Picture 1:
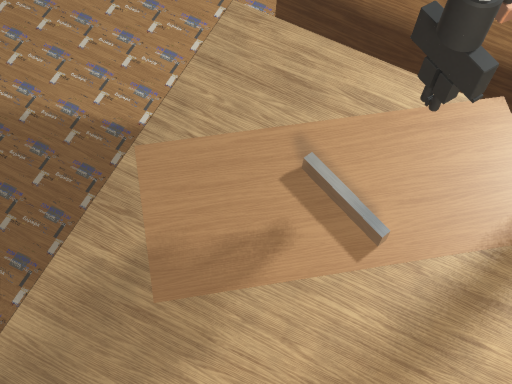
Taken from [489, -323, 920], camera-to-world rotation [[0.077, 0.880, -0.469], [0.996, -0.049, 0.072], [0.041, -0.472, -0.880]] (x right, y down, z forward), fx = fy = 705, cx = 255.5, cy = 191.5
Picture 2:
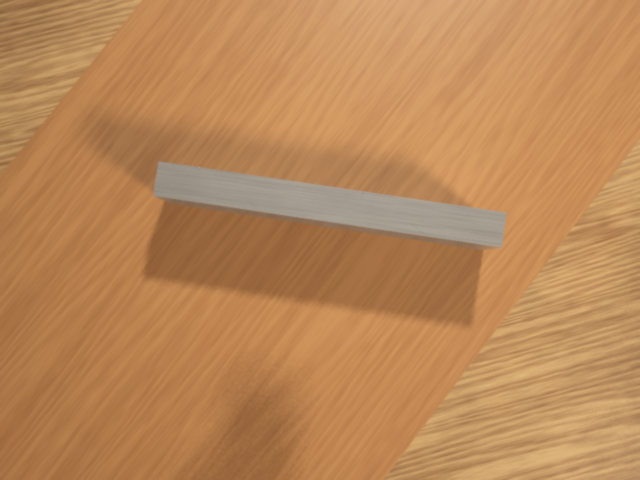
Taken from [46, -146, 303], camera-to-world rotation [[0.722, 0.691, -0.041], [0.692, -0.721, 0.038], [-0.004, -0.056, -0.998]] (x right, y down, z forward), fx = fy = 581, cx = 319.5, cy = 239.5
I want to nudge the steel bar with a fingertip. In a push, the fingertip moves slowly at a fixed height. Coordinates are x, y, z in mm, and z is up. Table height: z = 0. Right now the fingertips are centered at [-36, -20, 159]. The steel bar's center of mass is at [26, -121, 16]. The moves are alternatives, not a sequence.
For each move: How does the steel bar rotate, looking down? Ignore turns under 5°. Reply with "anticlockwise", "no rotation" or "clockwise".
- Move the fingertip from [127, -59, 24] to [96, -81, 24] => no rotation
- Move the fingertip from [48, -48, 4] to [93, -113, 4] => clockwise
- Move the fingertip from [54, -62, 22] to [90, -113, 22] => clockwise
